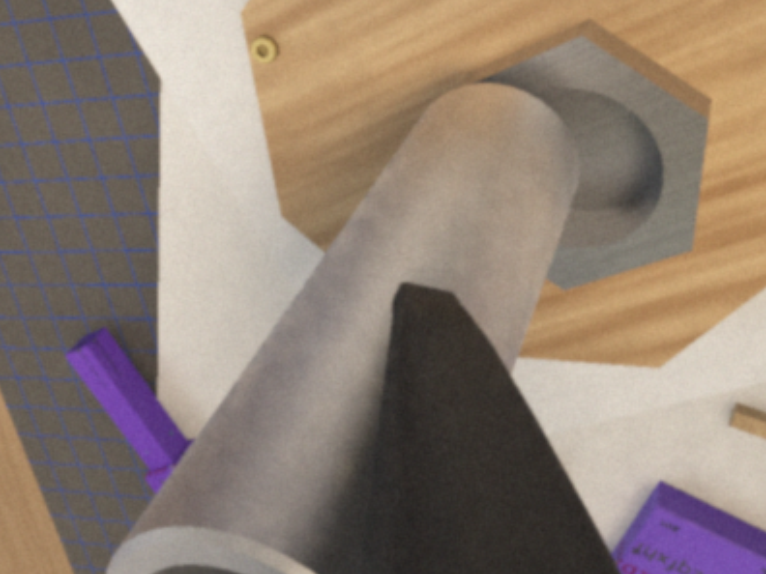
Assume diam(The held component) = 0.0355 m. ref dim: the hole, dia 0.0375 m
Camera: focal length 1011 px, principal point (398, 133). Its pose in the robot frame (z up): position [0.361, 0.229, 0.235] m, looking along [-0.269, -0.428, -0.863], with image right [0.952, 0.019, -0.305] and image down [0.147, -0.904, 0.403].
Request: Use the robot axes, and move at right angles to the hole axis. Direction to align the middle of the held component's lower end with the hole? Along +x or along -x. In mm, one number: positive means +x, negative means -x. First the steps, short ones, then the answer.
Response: Move right ≈ 15.7 mm, along [0.96, -0.29, 0.00]
Move to the far side ≈ -1.5 mm, along [-0.29, -0.96, 0.00]
x: 15.7 × 0.96 + -1.5 × -0.29 = 15.5 mm
So: +15.5
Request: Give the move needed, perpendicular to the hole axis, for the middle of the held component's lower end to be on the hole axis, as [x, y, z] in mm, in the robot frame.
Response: [15.4, -3.0, 0.0]
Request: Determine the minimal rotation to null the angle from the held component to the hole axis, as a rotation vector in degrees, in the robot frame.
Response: [-2, 1, 0]
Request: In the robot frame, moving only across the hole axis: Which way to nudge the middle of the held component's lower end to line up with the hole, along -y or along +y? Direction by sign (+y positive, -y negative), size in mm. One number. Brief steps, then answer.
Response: Move right ≈ 15.7 mm, along [0.96, -0.29, 0.00]
Move to the far side ≈ -1.5 mm, along [-0.29, -0.96, 0.00]
y: 15.7 × -0.29 + -1.5 × -0.96 = -3.1 mm
So: -3.1
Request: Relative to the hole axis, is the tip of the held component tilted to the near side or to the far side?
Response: near side
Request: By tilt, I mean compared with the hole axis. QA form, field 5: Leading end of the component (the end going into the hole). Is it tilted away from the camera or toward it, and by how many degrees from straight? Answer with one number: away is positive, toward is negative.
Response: -2°
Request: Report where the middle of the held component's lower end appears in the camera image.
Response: (494, 161)
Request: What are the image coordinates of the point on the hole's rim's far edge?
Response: (540, 239)
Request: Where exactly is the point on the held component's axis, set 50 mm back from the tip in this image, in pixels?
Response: (422, 300)
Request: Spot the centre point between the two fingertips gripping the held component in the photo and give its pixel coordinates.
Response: (379, 395)
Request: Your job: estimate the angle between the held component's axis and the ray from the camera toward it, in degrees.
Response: 31 degrees
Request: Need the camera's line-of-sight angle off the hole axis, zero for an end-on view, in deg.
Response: 28 degrees
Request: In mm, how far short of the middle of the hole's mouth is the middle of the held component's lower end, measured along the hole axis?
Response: 7.3 mm
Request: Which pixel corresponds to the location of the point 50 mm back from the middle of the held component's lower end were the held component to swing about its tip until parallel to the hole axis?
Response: (426, 290)
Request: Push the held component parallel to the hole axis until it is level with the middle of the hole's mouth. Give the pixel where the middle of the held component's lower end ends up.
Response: (501, 146)
